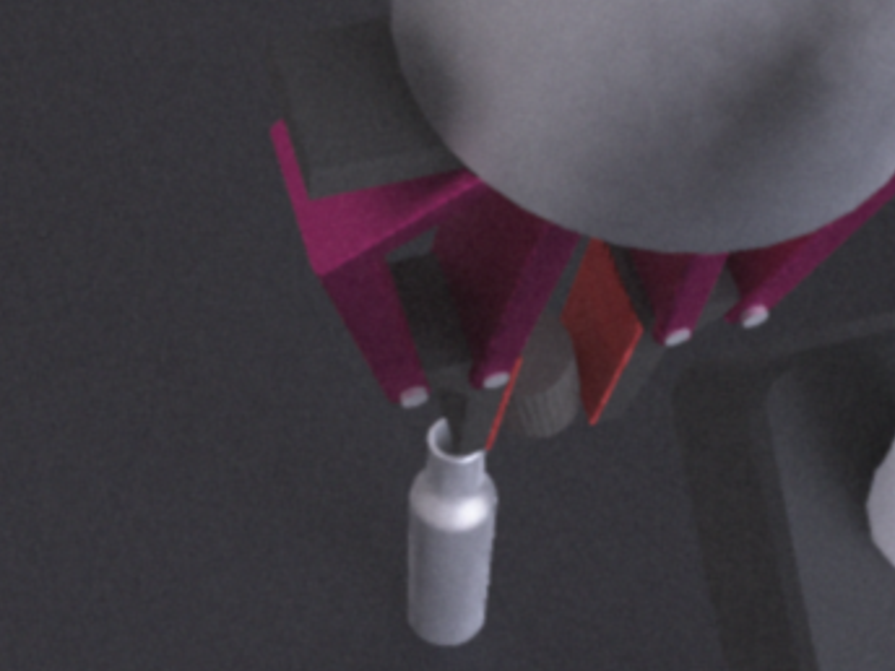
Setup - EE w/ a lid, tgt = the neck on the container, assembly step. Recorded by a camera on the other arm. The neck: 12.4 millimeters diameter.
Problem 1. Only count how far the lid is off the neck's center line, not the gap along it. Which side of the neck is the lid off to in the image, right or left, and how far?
Right, 16 mm
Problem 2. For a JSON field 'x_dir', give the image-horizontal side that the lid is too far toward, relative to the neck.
right
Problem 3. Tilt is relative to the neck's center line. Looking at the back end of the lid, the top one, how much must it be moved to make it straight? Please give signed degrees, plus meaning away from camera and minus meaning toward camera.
+19°
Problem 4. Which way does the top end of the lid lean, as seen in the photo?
Left
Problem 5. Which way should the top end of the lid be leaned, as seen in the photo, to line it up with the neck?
Right
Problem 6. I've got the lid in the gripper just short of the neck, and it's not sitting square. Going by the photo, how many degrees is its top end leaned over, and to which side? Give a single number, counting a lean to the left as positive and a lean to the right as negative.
9°
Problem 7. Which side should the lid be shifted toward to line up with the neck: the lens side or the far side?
the lens side
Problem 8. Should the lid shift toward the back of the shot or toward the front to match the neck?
Toward the front
